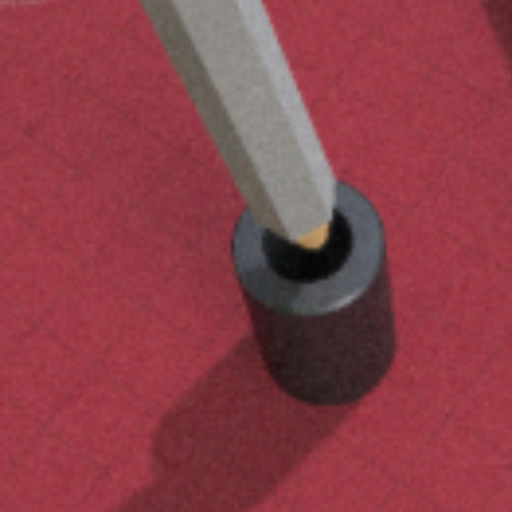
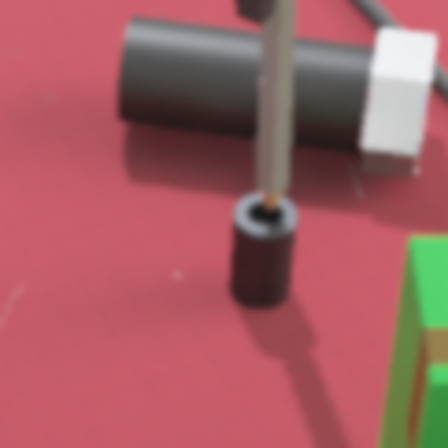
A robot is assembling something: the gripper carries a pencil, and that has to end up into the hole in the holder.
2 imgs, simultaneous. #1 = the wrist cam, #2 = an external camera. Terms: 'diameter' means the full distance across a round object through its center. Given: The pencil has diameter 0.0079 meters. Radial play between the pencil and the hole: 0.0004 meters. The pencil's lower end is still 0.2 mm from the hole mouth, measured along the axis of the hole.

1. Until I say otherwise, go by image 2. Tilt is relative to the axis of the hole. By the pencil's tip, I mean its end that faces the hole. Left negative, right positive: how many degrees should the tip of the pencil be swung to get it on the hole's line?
-2°
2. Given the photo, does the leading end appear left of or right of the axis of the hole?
Right
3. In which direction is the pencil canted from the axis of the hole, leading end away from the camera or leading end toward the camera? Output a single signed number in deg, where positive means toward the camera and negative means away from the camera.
-7
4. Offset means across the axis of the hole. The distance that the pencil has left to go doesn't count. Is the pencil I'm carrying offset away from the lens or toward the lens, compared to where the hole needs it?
It's offset away from the lens.
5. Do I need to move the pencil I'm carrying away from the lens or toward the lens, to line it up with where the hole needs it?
I need to move it toward the lens.
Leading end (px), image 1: [318, 248]
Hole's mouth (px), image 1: [307, 241]
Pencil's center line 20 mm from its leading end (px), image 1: [269, 144]
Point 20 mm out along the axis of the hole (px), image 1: [285, 131]
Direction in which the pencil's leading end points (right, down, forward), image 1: [0.12, 0.44, 0.89]
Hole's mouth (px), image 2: [265, 213]
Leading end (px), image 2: [271, 211]
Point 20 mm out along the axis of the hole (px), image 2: [270, 146]
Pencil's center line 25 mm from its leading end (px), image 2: [274, 136]
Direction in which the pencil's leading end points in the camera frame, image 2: [0.04, 0.61, 0.79]
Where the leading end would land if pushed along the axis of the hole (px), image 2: [271, 212]
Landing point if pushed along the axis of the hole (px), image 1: [318, 249]
